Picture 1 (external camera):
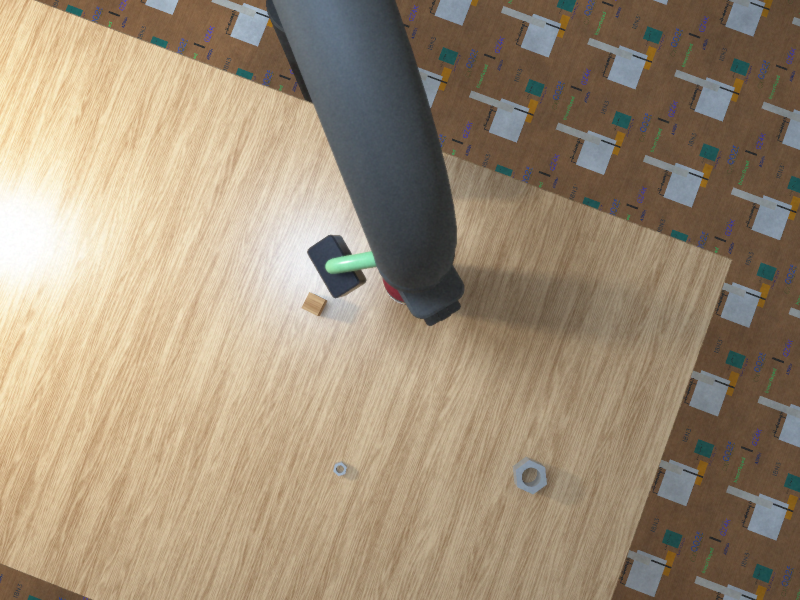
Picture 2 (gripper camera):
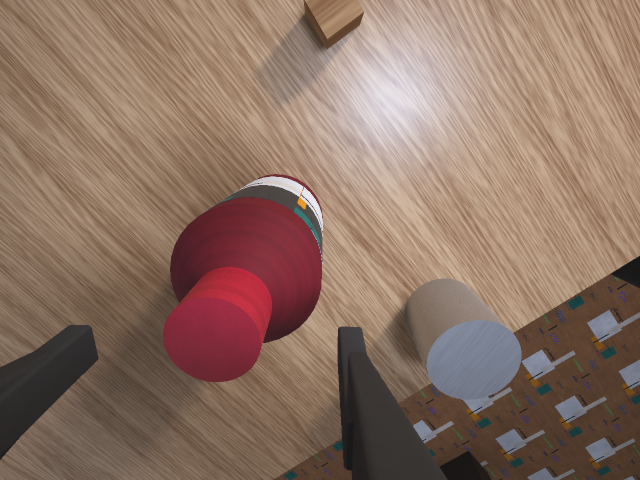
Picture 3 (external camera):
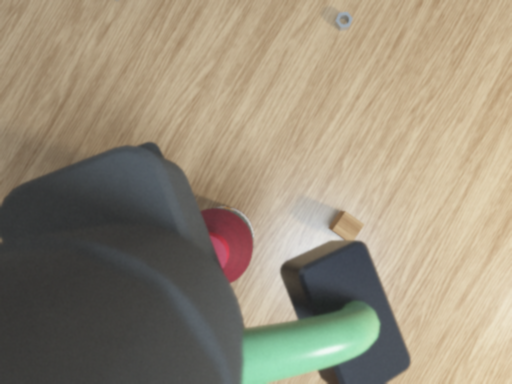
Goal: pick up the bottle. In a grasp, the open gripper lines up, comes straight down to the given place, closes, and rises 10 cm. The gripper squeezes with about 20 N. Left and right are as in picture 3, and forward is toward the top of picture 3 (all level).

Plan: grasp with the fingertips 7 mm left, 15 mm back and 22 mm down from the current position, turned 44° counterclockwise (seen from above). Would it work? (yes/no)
no
